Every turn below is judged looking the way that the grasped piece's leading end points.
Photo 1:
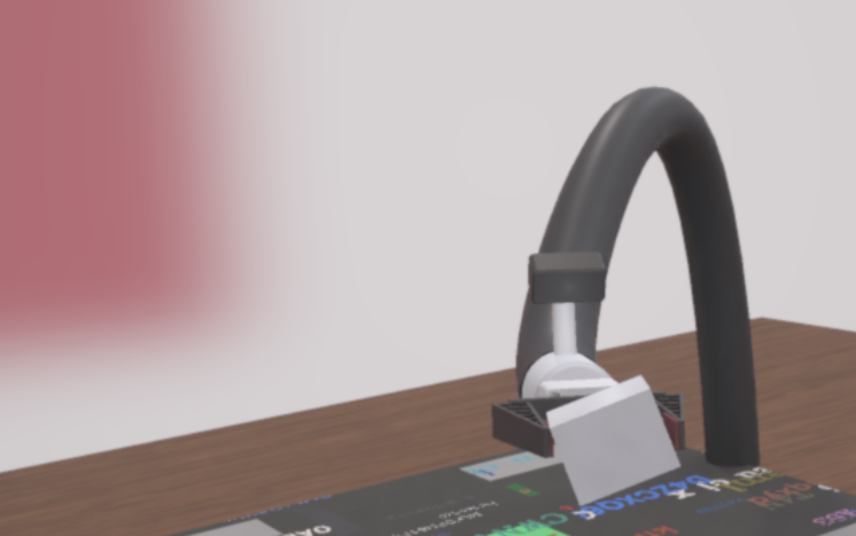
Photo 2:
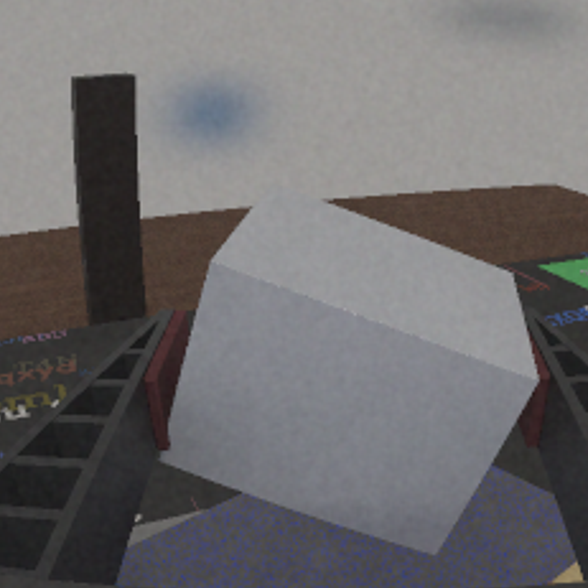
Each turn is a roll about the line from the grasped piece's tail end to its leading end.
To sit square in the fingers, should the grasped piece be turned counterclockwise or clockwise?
Counterclockwise
